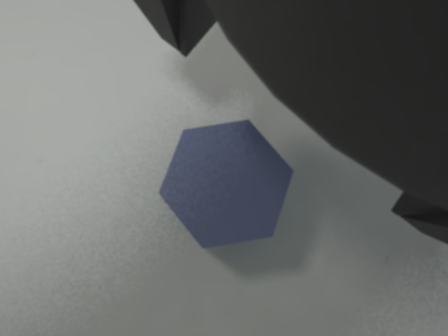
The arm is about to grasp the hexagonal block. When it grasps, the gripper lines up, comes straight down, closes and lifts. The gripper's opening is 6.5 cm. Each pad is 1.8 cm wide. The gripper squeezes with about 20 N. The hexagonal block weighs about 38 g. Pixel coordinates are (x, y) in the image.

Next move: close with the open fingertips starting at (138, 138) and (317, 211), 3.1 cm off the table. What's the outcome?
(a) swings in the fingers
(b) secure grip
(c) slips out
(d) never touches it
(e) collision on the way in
d
